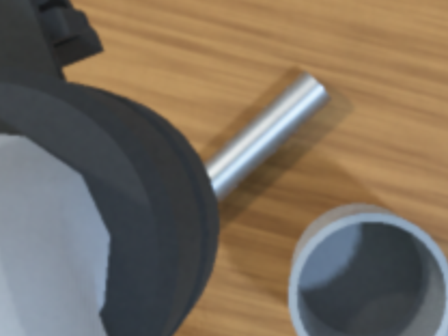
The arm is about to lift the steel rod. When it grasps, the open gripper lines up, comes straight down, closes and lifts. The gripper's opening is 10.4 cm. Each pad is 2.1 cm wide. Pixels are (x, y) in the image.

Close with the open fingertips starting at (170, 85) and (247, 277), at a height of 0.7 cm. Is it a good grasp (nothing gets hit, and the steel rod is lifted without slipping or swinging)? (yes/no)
yes
